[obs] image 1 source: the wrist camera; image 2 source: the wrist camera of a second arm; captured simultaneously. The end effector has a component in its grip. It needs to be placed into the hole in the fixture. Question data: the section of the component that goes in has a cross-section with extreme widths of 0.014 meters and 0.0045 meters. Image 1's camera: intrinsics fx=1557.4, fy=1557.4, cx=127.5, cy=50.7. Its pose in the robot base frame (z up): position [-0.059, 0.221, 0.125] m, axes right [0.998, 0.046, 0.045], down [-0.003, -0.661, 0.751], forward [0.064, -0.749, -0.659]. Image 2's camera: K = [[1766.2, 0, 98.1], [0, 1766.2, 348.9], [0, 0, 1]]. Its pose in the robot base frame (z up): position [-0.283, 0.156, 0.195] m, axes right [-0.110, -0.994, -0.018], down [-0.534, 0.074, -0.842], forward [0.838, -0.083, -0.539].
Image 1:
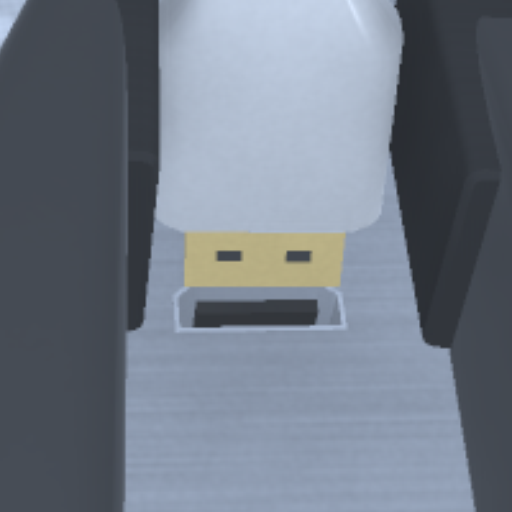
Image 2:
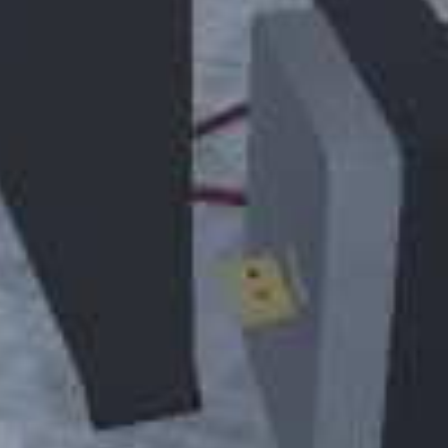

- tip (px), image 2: [284, 288]
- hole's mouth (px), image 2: [297, 277]
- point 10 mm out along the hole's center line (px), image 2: [236, 281]
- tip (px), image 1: [260, 270]
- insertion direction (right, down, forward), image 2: [0.99, -0.07, 0.08]
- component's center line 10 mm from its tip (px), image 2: [225, 302]
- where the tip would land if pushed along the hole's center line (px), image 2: [296, 287]
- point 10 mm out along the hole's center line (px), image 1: [270, 239]
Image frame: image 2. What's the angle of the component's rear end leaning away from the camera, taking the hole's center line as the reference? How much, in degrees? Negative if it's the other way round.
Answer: 2
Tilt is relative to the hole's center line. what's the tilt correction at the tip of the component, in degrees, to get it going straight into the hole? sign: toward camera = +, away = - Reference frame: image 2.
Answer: -2°
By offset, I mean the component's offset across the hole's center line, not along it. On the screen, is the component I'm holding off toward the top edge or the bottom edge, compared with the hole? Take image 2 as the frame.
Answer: bottom
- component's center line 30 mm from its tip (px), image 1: [276, 11]
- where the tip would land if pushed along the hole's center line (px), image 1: [258, 282]
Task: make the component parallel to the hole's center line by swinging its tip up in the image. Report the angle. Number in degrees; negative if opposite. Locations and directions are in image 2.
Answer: -10
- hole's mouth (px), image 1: [258, 301]
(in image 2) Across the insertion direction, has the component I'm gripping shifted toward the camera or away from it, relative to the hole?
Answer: It has shifted away from the camera.
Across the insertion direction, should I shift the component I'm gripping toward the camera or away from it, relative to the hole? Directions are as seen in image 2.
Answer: I should shift it toward the camera.
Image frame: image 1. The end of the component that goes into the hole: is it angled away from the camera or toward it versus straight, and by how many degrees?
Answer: Toward the camera, 8°
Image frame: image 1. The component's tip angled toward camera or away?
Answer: toward
